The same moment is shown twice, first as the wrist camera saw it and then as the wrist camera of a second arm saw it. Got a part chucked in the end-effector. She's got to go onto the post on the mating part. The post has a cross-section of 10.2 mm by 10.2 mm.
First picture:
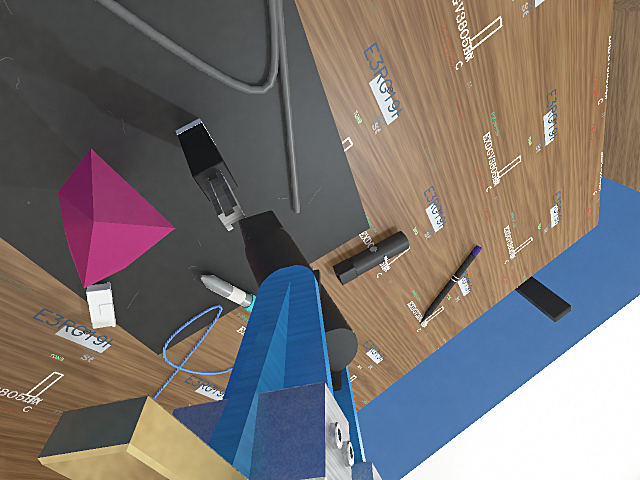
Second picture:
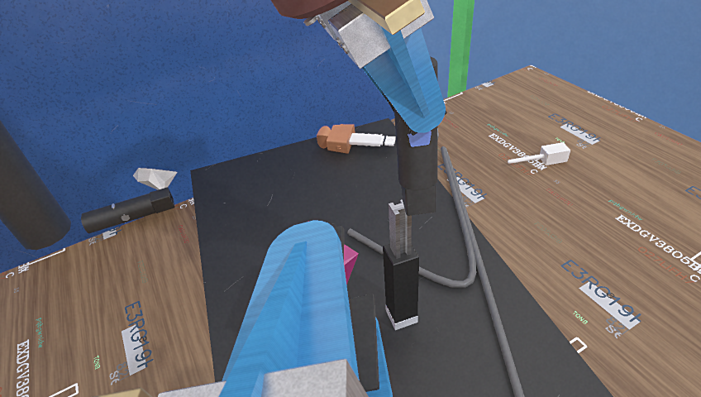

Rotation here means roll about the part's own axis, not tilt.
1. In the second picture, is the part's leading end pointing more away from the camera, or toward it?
away
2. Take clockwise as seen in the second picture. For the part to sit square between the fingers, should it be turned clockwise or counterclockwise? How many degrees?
12 degrees counterclockwise
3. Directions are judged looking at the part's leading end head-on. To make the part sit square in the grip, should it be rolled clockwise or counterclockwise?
clockwise
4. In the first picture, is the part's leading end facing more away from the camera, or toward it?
away
